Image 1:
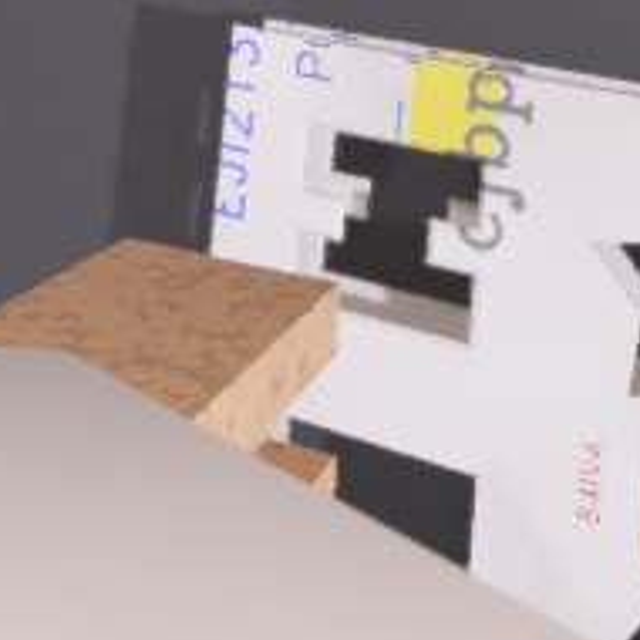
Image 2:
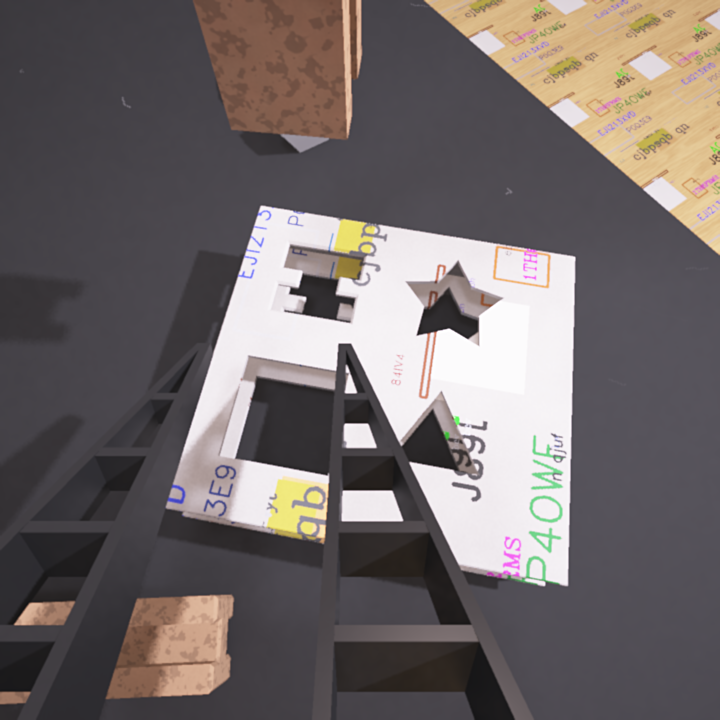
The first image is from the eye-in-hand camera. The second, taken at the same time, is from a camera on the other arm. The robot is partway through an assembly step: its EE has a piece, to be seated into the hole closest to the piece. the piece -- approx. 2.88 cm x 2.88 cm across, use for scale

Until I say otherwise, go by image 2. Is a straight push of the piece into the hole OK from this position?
Not yet. Twist the piece 4° clockwise, as seen from its rear end. Then guide it straight in.
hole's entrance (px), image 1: (383, 231)
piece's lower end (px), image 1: (227, 372)
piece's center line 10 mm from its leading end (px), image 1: (199, 398)
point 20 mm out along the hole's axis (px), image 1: (358, 253)
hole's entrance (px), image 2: (318, 280)
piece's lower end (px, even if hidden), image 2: (299, 95)
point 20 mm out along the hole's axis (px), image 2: (316, 252)
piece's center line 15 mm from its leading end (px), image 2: (291, 40)
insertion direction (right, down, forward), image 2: [-0.02, 0.40, 0.92]
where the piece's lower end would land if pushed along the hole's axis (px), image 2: (317, 281)
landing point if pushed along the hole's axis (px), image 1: (380, 233)
